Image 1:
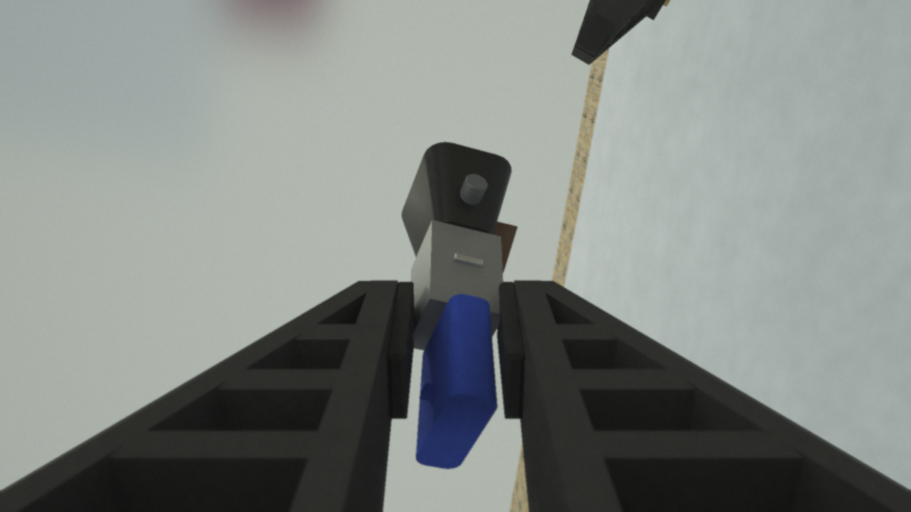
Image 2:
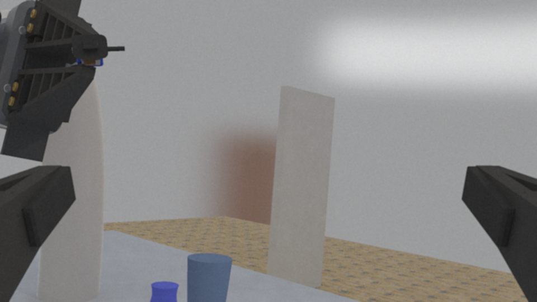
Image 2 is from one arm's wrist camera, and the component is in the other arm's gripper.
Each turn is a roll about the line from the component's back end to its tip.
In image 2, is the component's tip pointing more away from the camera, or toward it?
toward

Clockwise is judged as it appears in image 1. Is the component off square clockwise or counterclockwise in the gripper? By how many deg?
clockwise, 18°

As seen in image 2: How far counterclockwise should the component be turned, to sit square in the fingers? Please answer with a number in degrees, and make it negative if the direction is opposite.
-18

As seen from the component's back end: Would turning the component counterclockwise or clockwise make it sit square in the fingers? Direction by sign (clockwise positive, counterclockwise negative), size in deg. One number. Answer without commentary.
-18
